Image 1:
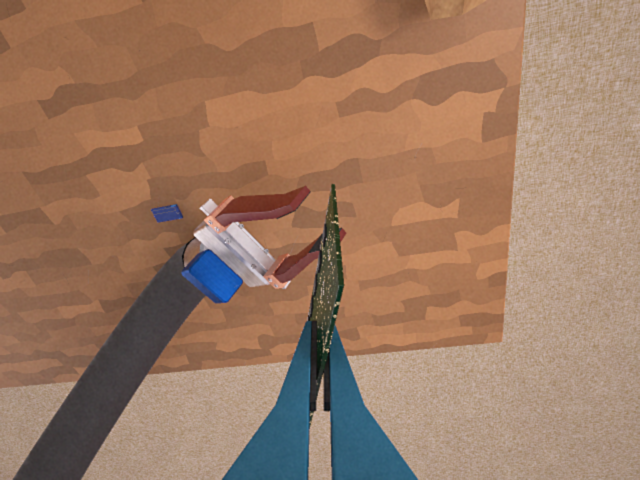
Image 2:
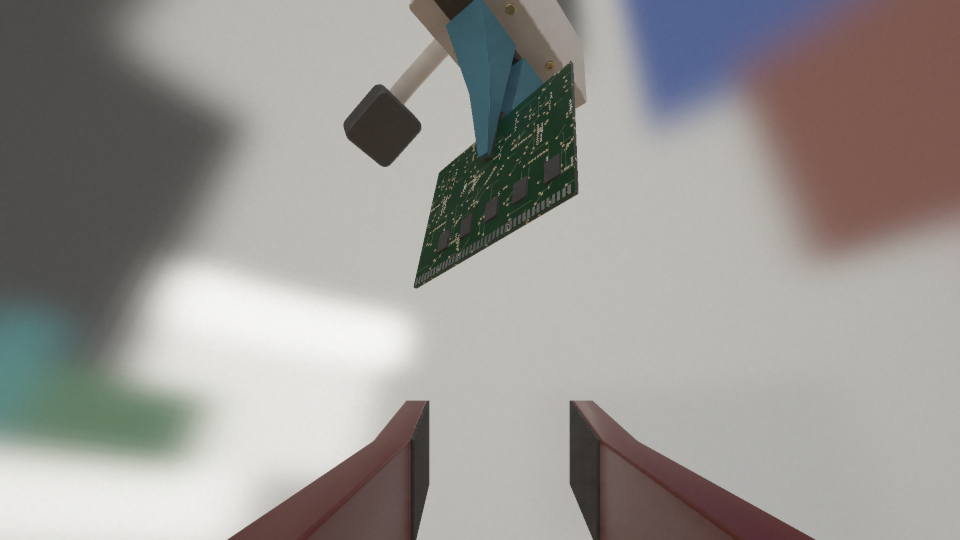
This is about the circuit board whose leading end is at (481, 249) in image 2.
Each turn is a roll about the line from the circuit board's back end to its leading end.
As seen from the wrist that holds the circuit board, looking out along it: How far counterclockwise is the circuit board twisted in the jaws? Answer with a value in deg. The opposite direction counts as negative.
-8
